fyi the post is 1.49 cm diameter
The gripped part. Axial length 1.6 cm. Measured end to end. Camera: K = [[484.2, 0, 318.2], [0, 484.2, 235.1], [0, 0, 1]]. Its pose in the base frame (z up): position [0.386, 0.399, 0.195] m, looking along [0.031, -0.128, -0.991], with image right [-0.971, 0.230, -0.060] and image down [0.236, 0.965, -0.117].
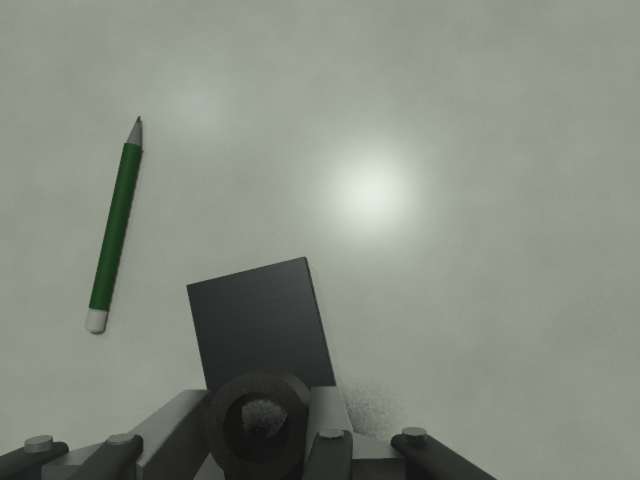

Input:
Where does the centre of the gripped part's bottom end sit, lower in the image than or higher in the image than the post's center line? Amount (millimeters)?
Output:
lower, 0.1 mm

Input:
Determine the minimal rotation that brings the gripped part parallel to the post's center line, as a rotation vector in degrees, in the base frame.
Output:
[-5, -3, 0]

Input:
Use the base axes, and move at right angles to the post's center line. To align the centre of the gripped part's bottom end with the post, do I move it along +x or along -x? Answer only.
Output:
+x

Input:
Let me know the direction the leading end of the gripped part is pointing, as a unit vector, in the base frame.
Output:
[-0.05, 0.08, -1.00]

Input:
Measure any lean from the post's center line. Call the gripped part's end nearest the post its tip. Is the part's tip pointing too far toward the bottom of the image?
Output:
Yes

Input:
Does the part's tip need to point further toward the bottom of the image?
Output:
No

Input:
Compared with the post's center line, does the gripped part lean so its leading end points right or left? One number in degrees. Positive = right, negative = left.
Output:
+4

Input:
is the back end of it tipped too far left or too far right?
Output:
left
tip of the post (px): (260,413)
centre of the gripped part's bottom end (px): (269,416)
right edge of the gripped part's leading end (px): (316,417)
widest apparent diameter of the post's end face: 50 px
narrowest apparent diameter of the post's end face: 48 px
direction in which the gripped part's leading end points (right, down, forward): [0.13, 0.18, 0.98]
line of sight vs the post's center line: 17°
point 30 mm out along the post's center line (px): (238,443)
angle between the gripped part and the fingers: 10°
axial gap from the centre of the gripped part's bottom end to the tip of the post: 2.8 mm
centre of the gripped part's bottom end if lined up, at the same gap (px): (259,415)
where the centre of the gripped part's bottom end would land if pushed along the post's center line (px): (271,413)
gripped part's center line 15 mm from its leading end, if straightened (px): (261,430)
